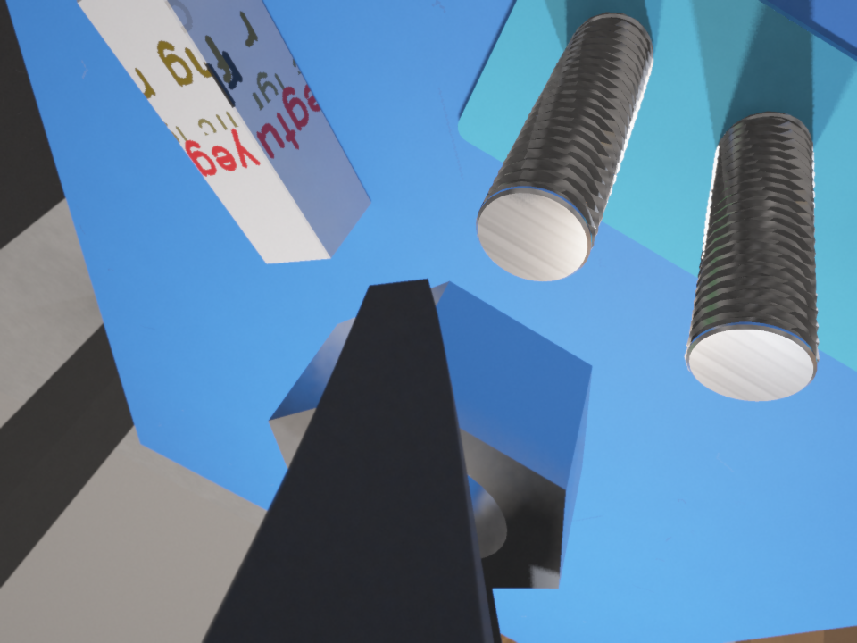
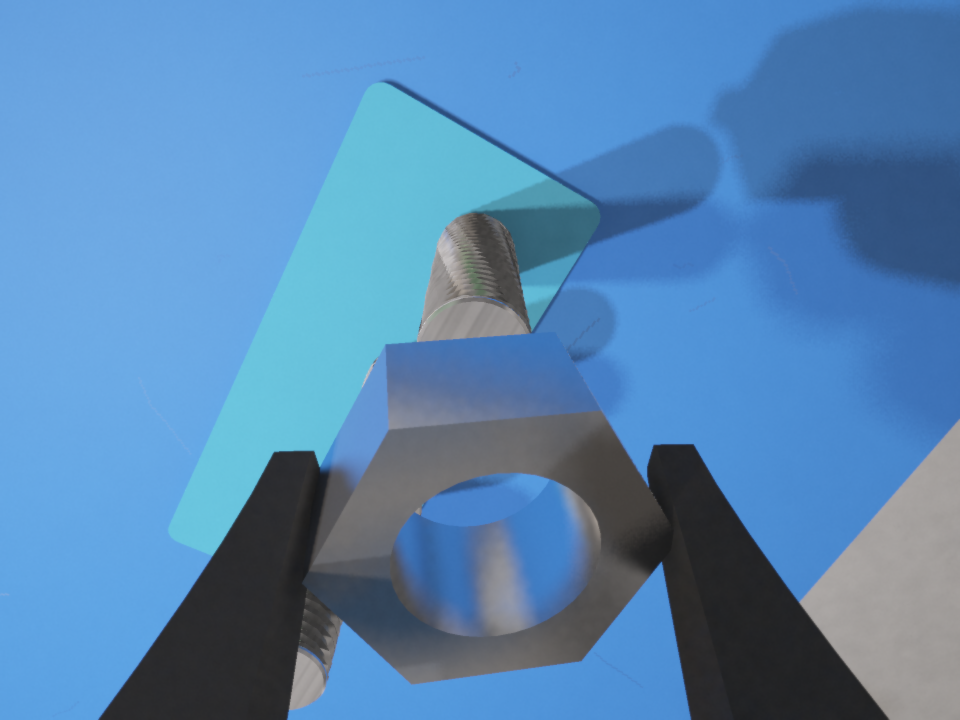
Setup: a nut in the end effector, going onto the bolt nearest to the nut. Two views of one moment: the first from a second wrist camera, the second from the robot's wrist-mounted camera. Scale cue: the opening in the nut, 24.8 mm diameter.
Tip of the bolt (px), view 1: (530, 239)
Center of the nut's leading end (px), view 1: (461, 395)
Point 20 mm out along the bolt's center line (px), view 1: (499, 312)
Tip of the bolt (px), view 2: (474, 354)
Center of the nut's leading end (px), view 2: (474, 458)
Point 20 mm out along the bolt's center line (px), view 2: (474, 400)
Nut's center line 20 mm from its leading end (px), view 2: (496, 558)
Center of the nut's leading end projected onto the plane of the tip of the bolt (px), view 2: (474, 352)
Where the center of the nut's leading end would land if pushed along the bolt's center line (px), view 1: (528, 239)

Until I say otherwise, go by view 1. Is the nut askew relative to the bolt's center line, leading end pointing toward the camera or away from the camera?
Away

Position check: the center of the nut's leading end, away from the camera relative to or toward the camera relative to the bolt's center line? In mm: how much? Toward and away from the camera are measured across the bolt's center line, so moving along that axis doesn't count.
Away, 0.1 mm

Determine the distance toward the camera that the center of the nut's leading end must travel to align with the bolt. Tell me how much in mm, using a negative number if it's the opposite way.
0.1

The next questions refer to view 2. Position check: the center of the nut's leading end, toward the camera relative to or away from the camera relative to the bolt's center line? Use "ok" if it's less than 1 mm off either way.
ok
